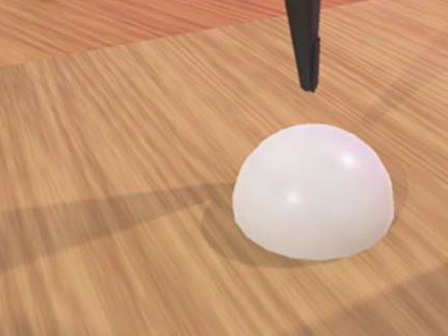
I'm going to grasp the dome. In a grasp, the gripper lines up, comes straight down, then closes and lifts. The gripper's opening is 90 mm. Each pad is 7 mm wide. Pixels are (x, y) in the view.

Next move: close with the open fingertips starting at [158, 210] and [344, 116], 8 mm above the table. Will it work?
No.
